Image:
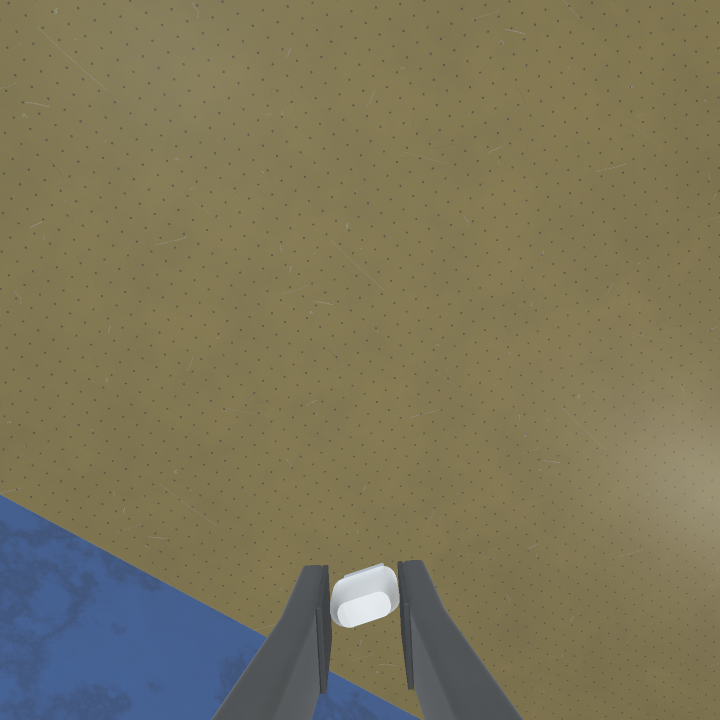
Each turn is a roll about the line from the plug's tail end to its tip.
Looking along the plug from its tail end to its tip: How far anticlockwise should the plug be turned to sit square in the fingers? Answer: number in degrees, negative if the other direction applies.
-15.0
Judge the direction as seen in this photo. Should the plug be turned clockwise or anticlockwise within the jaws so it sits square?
Clockwise
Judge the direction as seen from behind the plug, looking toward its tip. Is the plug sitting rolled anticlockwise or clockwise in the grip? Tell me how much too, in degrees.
Anticlockwise, 15.0°
